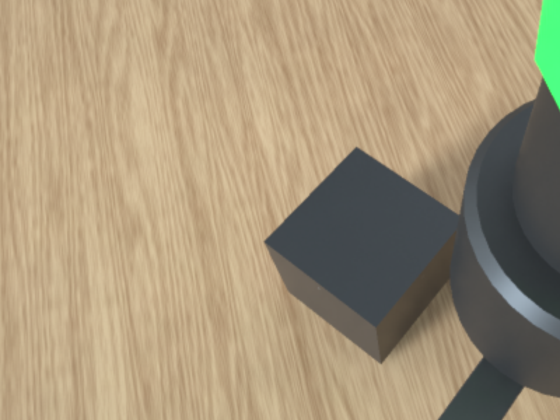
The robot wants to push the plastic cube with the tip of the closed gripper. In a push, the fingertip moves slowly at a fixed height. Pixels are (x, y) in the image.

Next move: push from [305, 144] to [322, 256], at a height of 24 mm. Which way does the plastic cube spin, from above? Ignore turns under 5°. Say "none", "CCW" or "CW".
CCW
